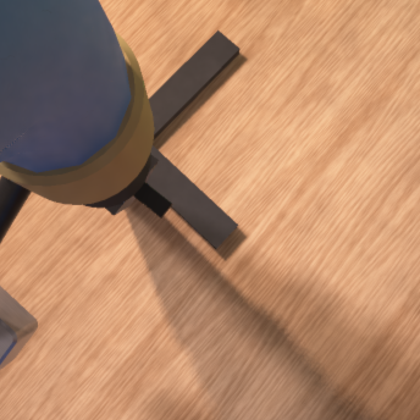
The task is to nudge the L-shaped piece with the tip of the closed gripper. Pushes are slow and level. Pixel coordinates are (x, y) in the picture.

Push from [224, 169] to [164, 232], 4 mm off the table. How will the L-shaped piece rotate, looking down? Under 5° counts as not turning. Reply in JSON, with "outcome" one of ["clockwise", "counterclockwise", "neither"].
{"outcome": "clockwise"}
